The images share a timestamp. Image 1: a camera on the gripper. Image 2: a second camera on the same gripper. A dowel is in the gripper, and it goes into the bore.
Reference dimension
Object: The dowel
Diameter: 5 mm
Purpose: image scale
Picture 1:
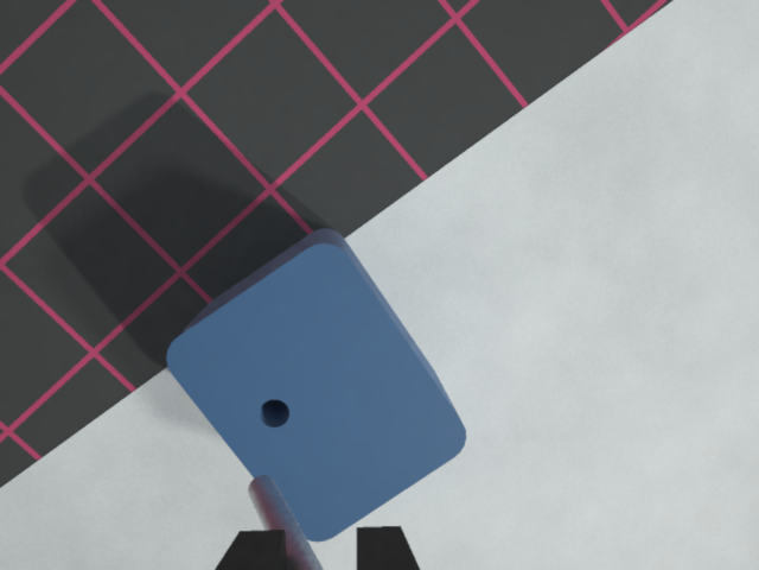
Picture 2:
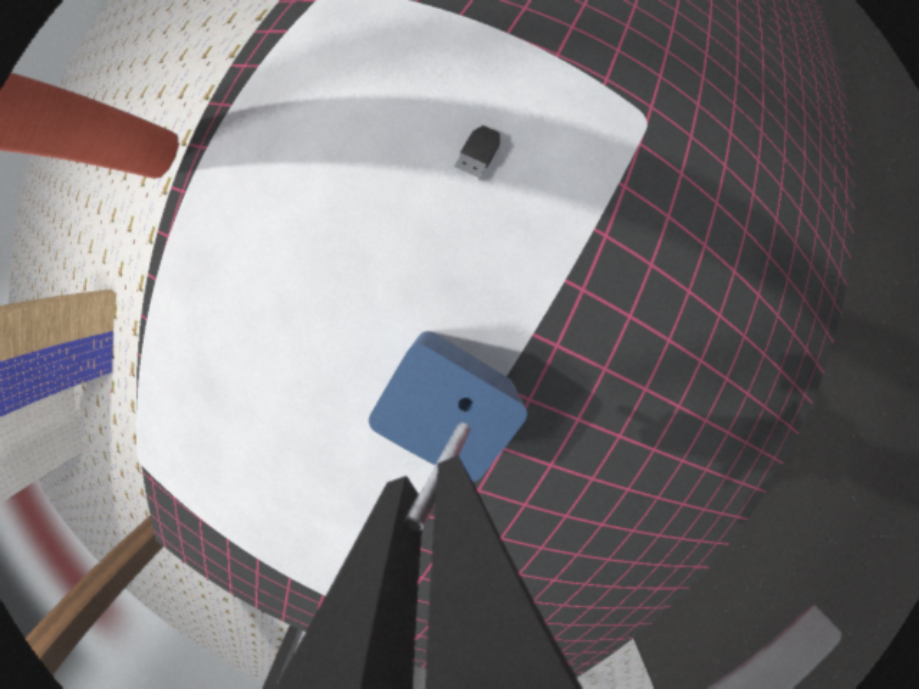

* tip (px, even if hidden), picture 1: (261, 487)
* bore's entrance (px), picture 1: (274, 413)
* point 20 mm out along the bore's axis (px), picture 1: (265, 453)
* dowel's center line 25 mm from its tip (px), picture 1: (299, 564)
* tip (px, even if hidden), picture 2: (463, 428)
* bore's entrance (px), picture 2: (465, 404)
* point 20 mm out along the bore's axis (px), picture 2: (466, 424)
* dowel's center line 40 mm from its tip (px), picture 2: (419, 512)
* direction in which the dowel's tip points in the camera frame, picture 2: [0.29, -0.33, 0.90]
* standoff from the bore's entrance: 28 mm
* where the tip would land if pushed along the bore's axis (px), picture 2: (463, 399)
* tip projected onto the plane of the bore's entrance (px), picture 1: (274, 424)

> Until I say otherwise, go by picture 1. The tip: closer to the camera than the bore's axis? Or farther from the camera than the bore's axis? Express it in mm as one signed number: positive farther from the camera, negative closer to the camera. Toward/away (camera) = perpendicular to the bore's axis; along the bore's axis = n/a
3

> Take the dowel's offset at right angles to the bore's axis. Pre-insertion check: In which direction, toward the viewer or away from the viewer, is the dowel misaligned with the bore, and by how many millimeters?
Away from the viewer, 3 mm

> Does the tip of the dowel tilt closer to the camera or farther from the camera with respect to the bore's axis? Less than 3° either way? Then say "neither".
farther

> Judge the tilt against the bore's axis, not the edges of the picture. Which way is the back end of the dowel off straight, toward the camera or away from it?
Toward the camera, by 6°.

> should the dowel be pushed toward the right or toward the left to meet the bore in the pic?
toward the left

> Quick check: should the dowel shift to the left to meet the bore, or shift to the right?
It should shift to the left.

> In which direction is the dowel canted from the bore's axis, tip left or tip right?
left
